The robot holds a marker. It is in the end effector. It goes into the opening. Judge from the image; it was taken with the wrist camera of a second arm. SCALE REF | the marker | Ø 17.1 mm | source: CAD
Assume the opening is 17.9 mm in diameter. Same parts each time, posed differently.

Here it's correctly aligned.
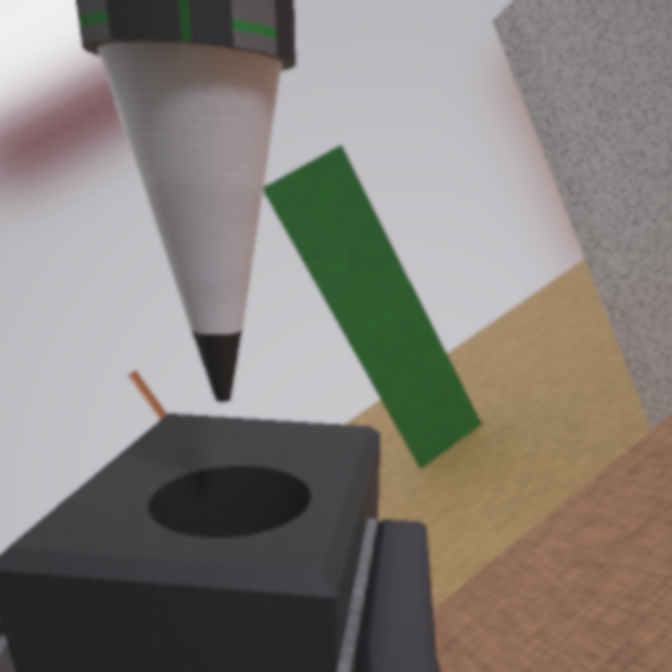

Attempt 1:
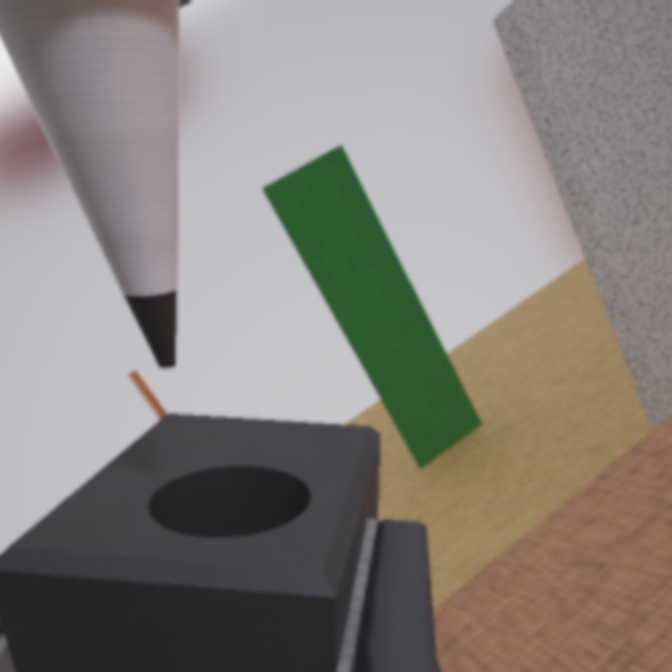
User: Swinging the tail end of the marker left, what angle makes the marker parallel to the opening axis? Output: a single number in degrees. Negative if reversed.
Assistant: -5
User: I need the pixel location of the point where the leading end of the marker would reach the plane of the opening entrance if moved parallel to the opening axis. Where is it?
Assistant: (184, 500)
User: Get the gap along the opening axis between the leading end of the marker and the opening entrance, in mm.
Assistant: 15 mm
